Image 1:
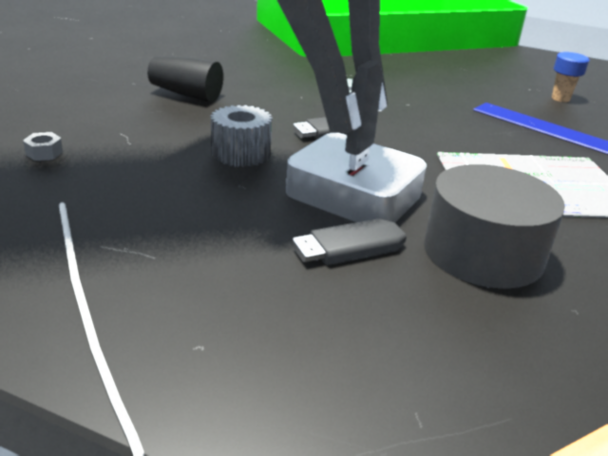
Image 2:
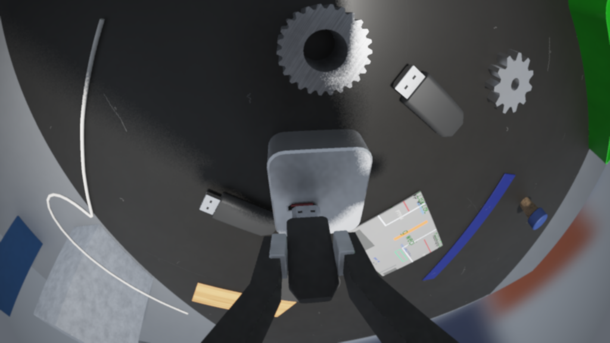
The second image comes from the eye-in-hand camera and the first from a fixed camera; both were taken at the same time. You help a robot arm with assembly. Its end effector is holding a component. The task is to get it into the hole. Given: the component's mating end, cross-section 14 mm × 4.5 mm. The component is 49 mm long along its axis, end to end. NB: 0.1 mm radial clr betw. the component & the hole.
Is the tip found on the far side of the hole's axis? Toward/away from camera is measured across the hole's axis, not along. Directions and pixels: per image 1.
Yes
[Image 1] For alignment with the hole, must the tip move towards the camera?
Yes
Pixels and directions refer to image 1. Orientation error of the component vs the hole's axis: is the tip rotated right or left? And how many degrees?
0 degrees
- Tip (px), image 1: (357, 164)
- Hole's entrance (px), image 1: (355, 169)
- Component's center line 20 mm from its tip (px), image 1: (362, 125)
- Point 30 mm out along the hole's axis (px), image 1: (363, 110)
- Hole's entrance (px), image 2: (302, 206)
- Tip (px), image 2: (305, 208)
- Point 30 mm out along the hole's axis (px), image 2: (307, 256)
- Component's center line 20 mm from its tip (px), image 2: (309, 240)
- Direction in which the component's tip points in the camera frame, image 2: [-0.07, -0.60, 0.79]
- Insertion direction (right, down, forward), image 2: [-0.09, -0.60, 0.79]
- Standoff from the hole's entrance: 2.0 mm
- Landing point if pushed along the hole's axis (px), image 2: (305, 205)
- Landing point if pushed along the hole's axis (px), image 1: (357, 168)
